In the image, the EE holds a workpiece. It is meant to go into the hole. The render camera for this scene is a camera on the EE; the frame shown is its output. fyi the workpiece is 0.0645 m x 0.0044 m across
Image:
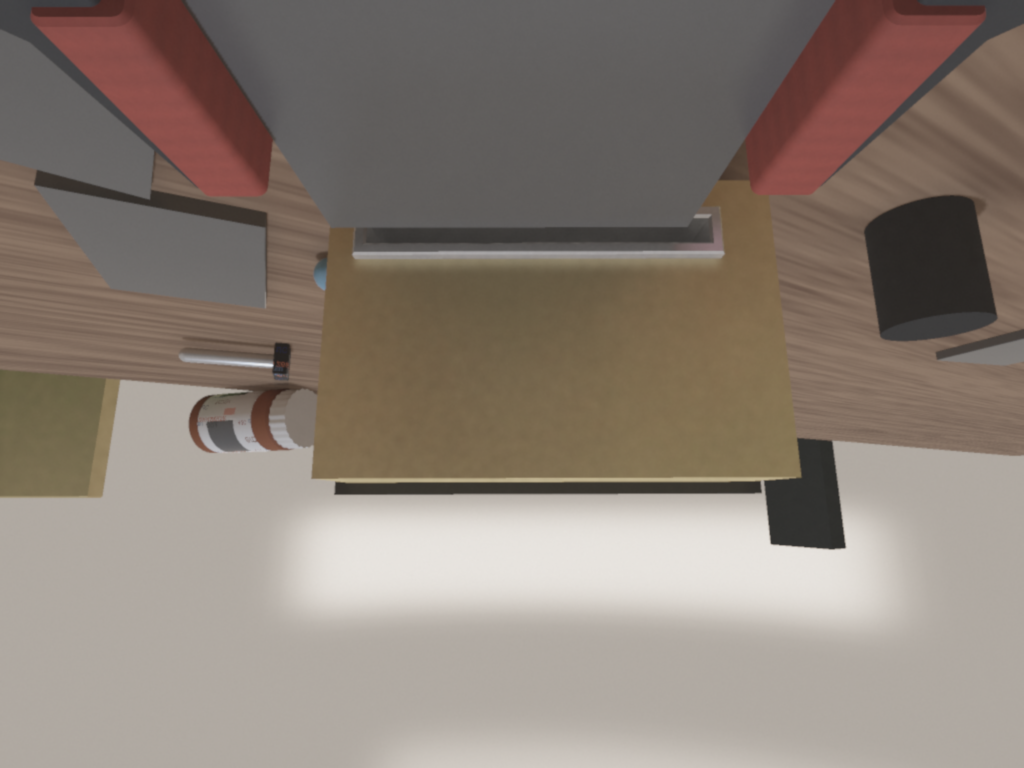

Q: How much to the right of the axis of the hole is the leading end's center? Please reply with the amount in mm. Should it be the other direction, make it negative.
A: -5
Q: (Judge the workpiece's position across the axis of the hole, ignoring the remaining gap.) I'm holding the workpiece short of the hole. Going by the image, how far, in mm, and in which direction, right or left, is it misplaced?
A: 5 mm, left
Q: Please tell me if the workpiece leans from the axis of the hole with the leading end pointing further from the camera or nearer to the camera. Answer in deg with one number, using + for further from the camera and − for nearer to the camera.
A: 0.0
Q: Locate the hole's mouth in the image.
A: (538, 229)
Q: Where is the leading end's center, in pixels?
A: (509, 216)
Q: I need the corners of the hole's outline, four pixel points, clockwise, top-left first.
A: (366, 217), (709, 216), (711, 241), (365, 241)
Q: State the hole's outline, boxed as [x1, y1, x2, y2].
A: [365, 216, 711, 241]
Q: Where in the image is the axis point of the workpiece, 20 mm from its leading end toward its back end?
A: (509, 145)
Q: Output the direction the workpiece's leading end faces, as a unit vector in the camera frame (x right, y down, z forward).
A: [0.00, 0.21, 0.98]
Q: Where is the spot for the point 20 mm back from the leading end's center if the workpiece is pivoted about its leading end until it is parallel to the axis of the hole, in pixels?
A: (509, 145)
